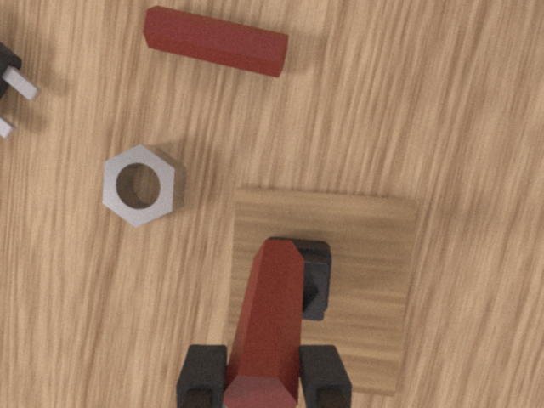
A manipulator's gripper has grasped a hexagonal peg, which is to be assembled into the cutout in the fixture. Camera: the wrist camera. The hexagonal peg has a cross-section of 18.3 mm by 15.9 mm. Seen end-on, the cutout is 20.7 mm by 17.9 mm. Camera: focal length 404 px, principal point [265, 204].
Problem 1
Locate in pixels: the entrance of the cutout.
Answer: [291, 289]
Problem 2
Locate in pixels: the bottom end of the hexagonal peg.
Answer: [278, 258]
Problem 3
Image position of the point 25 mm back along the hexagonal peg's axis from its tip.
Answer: [272, 303]
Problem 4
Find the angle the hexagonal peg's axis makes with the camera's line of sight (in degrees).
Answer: 34
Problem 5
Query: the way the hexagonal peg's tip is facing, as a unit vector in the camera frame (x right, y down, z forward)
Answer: [0.11, -0.43, 0.89]
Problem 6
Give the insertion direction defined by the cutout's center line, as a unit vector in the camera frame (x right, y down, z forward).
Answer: [0.12, -0.12, 0.99]
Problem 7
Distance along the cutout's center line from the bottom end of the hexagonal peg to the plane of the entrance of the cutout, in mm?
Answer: 7.3 mm
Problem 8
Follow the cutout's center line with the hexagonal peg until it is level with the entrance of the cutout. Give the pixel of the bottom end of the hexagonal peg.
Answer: [280, 253]
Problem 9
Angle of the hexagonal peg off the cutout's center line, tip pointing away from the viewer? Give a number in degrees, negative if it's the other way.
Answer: -19
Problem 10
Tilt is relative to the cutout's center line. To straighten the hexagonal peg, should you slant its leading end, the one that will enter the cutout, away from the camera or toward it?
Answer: away
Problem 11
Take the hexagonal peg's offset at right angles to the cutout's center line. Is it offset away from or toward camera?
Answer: Toward
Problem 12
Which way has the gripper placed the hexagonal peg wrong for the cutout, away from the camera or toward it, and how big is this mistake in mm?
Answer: Toward the camera, 12.6 mm.
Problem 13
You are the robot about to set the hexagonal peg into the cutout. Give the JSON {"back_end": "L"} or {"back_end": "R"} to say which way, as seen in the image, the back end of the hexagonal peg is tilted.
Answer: {"back_end": "R"}
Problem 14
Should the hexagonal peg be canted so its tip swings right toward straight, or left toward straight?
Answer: Right
